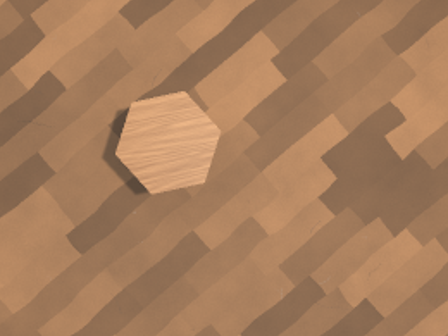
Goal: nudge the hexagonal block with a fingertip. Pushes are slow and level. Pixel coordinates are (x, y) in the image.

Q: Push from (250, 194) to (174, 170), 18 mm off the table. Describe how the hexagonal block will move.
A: It slides, and turns clockwise by about 25° (seen from above).
